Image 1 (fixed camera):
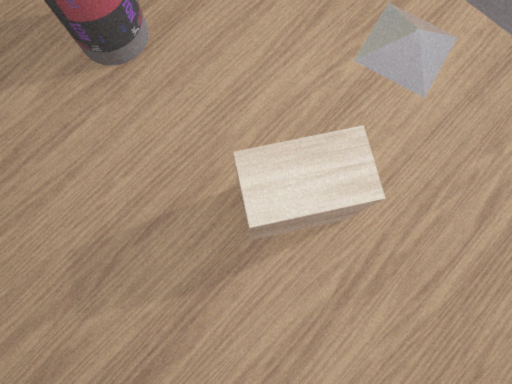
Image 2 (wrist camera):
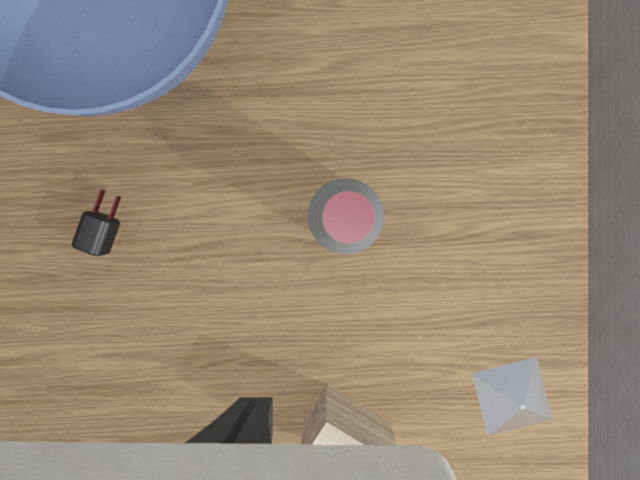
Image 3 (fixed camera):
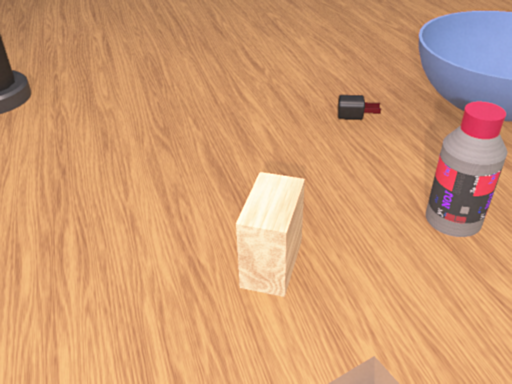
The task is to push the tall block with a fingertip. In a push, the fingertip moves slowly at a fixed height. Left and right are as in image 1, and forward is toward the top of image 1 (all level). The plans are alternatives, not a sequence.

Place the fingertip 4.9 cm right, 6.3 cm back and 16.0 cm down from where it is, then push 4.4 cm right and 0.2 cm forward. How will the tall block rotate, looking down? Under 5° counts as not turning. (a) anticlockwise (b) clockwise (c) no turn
a

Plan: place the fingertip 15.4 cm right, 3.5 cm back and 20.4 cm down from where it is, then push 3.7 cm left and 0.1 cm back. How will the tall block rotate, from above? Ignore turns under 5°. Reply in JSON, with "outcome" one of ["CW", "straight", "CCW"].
{"outcome": "CCW"}

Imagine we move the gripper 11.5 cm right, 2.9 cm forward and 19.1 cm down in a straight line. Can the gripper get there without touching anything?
Yes
